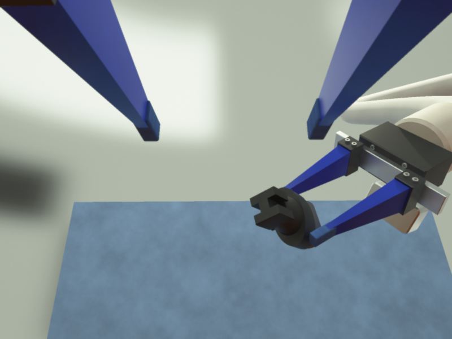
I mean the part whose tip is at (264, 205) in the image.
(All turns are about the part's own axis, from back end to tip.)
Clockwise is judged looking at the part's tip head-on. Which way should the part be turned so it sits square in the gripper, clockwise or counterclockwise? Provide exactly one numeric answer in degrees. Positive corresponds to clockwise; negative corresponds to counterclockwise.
-29
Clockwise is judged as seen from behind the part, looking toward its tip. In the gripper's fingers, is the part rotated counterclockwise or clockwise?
Counterclockwise
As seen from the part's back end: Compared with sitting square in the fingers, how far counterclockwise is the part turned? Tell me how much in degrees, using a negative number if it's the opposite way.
29
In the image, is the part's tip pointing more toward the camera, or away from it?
Toward
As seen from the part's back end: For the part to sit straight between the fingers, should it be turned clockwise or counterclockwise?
Clockwise
